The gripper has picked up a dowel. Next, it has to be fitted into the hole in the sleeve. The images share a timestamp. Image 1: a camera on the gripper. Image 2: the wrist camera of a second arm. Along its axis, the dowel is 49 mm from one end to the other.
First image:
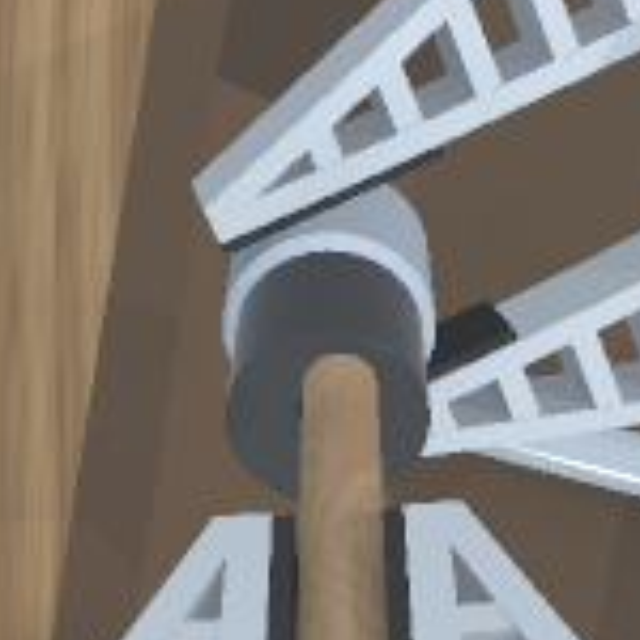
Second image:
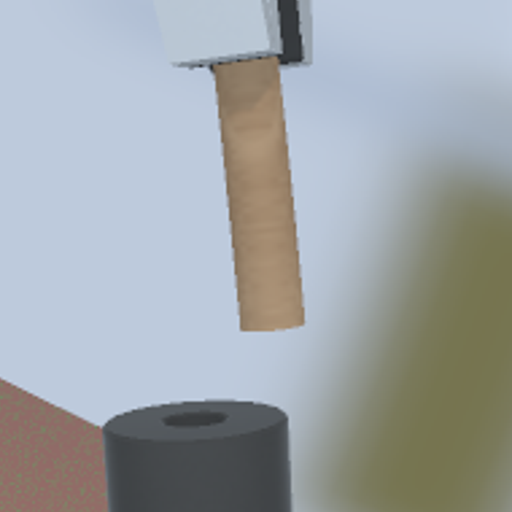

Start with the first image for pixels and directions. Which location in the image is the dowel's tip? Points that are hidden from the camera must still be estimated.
(339, 385)
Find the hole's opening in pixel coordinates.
(327, 422)
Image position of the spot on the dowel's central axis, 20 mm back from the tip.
(341, 507)
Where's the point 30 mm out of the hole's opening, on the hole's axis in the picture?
(324, 594)
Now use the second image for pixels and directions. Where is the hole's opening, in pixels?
(194, 419)
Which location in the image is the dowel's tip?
(272, 326)
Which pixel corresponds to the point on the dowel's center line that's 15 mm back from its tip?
(258, 184)
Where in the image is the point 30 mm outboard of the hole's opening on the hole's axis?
(177, 148)
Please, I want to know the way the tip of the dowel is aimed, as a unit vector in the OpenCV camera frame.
[0.10, 0.99, 0.00]
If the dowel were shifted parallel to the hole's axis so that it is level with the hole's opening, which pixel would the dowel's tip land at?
(277, 423)
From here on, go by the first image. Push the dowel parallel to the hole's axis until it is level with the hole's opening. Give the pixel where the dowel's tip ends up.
(340, 334)
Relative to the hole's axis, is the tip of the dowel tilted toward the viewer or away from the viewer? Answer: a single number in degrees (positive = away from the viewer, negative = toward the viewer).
-2
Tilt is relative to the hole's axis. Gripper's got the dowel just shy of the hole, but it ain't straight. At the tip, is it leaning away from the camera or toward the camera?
Toward
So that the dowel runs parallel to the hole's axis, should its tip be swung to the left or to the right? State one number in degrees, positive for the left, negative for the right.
-1
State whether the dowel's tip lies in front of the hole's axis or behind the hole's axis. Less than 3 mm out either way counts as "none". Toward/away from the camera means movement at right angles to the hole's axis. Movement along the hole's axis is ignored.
In front
